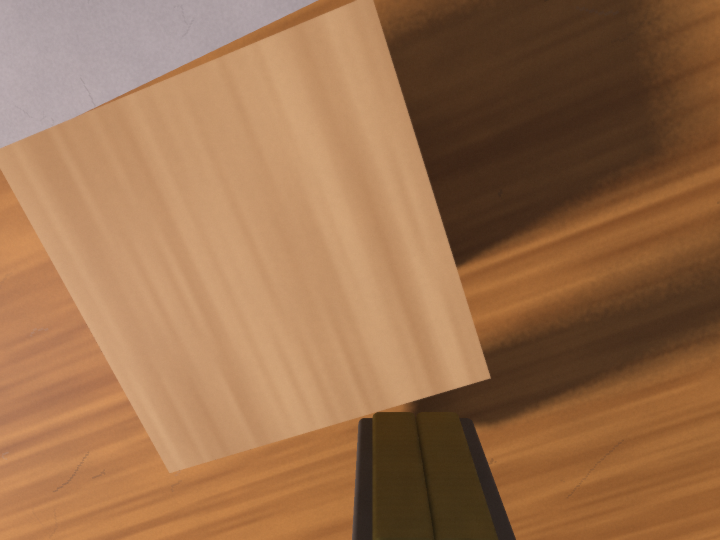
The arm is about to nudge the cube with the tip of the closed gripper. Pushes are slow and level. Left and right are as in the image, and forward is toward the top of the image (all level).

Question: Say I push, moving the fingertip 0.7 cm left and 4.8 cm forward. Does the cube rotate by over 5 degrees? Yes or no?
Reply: Yes
